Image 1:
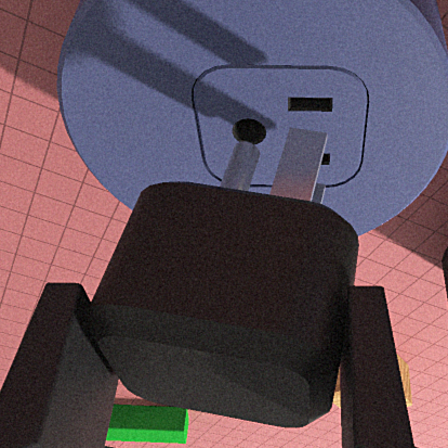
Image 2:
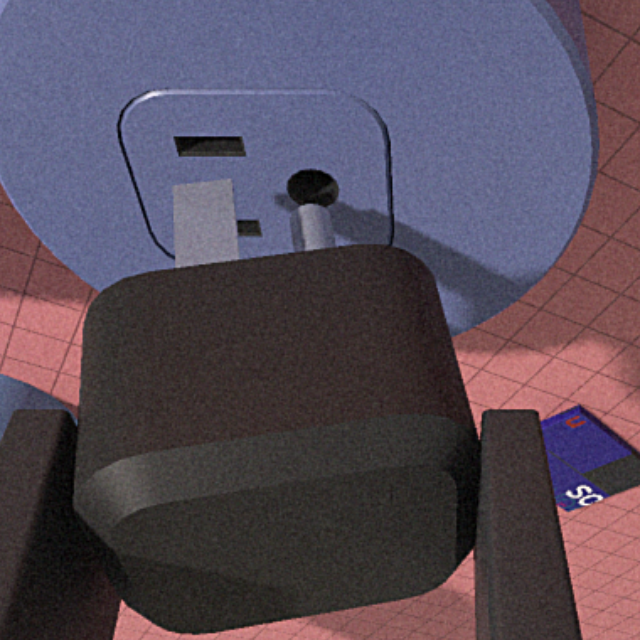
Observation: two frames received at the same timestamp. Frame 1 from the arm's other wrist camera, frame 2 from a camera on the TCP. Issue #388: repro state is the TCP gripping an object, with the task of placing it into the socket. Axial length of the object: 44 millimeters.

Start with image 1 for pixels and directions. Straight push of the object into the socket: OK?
Not yet. Tilt the object's rear end 11° right and 4° toward the camera, pivoting on its leading end. Then push it straight in.
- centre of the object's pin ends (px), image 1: (280, 154)
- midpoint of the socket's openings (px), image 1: (281, 132)
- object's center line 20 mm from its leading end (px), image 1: (252, 245)
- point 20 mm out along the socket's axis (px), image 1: (277, 215)
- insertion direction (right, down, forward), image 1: [0.00, -0.81, 0.59]
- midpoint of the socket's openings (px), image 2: (263, 189)
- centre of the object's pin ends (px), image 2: (258, 224)
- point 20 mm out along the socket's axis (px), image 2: (243, 317)
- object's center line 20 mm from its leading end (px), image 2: (273, 351)
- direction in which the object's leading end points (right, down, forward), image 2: [-0.19, -0.76, 0.62]
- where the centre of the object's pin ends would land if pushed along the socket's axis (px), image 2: (264, 189)
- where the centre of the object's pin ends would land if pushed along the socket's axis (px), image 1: (281, 132)
